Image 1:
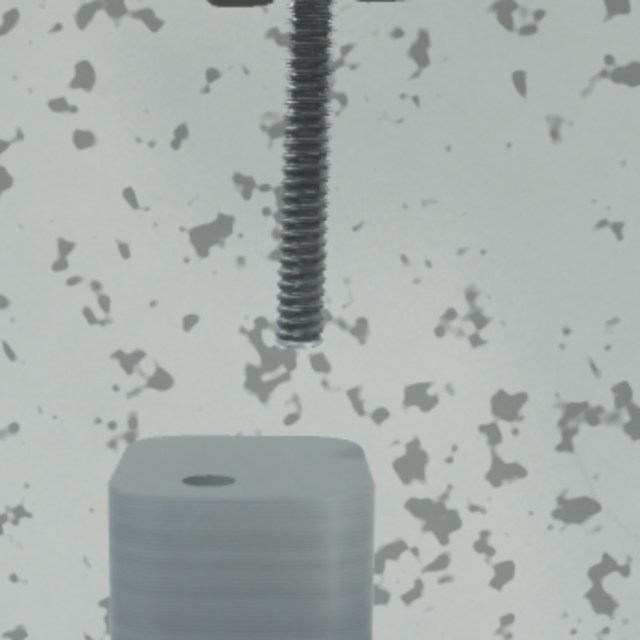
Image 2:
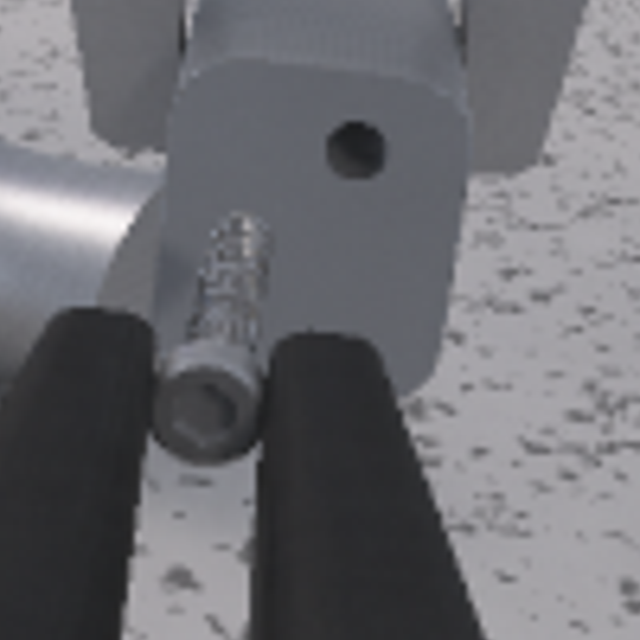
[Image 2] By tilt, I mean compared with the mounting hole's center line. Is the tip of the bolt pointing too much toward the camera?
No
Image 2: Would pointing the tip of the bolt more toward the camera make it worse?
No
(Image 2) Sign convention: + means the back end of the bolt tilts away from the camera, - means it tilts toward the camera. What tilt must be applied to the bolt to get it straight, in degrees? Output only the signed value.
+7
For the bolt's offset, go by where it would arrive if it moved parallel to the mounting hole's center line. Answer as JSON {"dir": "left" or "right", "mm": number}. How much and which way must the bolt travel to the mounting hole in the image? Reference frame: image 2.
{"dir": "right", "mm": 7}
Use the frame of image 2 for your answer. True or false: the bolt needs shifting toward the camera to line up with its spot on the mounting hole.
True
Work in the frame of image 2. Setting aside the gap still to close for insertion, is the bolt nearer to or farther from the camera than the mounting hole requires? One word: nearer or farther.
farther
